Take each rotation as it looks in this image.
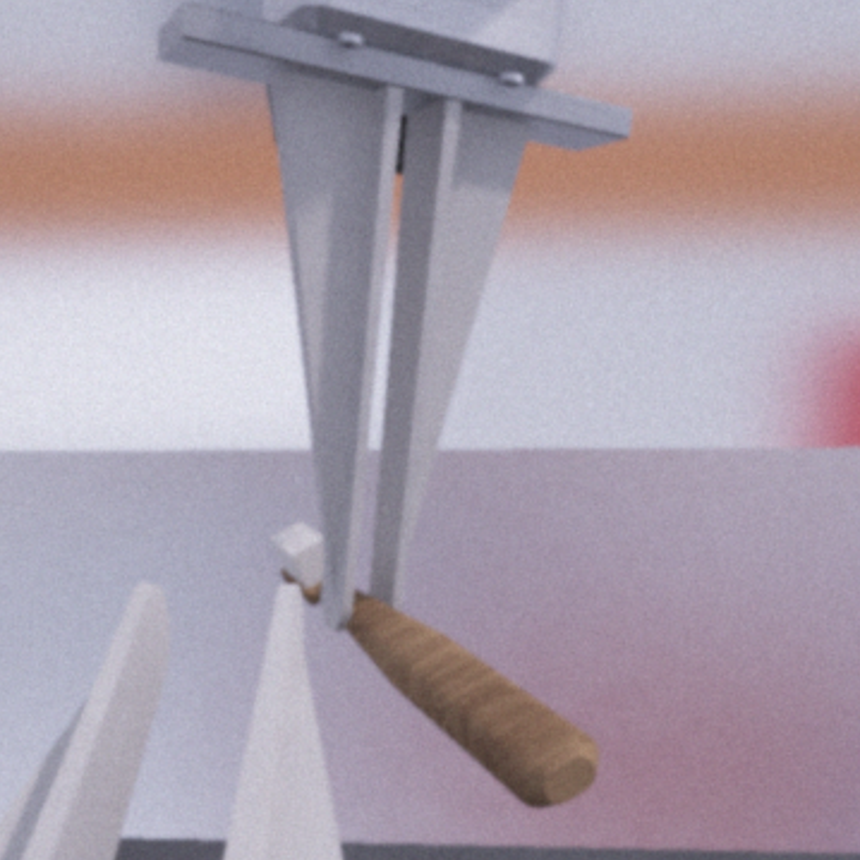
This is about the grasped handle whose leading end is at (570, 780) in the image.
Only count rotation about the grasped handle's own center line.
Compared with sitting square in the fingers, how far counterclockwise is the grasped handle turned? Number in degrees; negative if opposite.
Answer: +30
